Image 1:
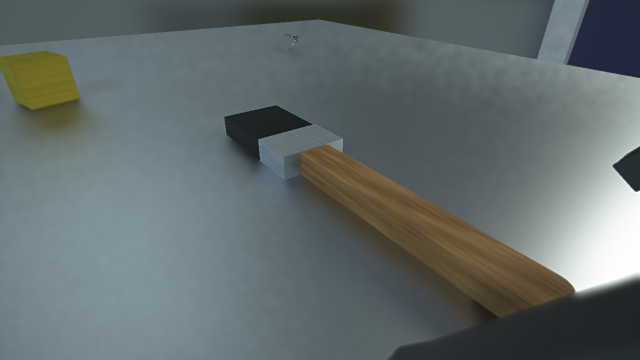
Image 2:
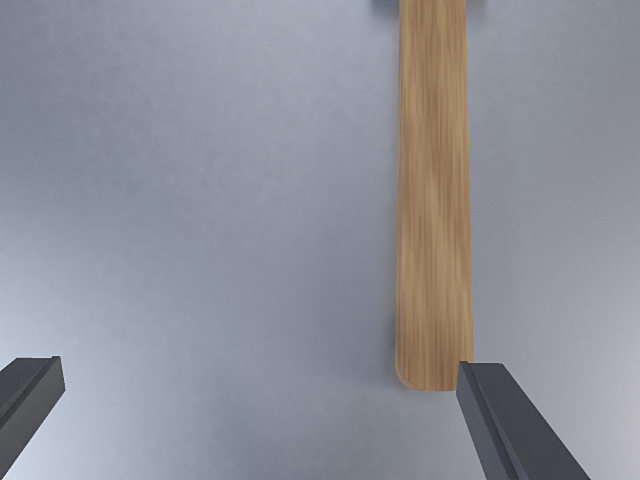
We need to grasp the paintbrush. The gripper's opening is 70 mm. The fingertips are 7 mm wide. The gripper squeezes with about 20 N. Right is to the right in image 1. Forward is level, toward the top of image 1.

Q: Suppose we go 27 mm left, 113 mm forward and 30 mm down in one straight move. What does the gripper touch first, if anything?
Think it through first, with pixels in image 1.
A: Path of the gripper's tip: [553, 246] to [344, 135]
Height above the table: 53 mm to 24 mm
Nothing is in the way.
Answer: Nothing
